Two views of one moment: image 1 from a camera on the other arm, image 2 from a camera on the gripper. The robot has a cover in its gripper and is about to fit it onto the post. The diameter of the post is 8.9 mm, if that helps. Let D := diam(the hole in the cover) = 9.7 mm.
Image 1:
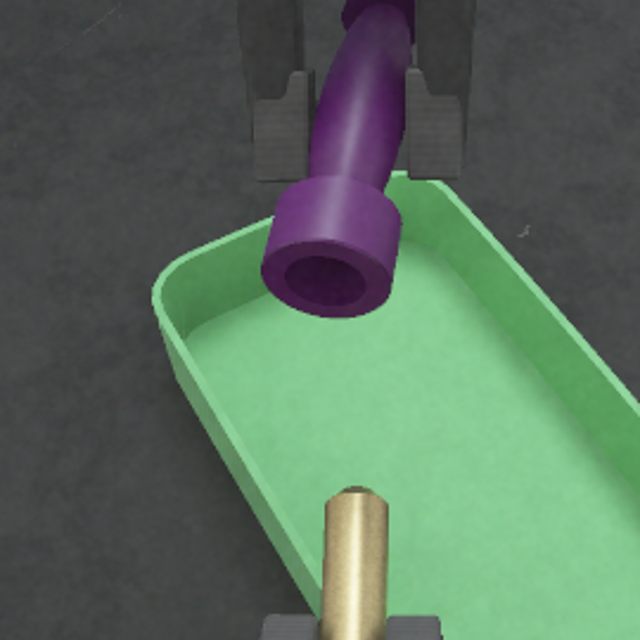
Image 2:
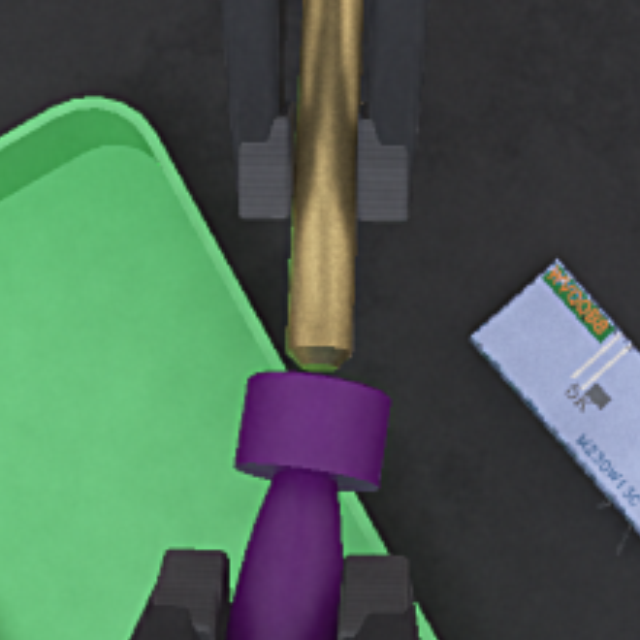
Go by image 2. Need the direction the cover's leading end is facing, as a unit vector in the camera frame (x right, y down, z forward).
[0.14, -0.98, 0.17]
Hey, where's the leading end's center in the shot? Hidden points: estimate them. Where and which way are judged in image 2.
(319, 388)
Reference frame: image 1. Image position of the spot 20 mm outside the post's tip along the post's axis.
(361, 373)
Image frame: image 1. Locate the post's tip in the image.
(357, 493)
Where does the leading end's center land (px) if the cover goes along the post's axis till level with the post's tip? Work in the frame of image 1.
(321, 351)
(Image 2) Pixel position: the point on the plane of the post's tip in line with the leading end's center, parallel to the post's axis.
(322, 298)
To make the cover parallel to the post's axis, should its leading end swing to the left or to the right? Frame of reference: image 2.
left
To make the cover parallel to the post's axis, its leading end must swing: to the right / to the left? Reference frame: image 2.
left
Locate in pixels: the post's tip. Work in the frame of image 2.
(318, 367)
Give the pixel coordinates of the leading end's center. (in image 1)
(325, 281)
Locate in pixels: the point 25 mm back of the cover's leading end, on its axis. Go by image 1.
(358, 131)
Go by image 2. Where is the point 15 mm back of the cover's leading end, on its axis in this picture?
(298, 527)
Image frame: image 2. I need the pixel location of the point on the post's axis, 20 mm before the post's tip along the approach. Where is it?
(313, 516)
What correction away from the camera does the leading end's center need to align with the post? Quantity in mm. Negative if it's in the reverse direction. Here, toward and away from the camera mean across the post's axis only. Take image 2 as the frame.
35.7
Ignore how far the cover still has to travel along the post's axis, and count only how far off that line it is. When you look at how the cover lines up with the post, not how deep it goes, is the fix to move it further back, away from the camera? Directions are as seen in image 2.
Yes
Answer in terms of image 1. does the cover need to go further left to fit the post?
no
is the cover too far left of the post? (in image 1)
yes
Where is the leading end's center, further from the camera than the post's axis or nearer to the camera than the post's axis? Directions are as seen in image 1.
nearer
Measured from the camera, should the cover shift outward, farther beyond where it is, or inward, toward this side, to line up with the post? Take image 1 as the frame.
Outward
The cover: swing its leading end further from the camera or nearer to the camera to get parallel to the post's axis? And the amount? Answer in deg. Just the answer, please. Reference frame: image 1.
1° nearer
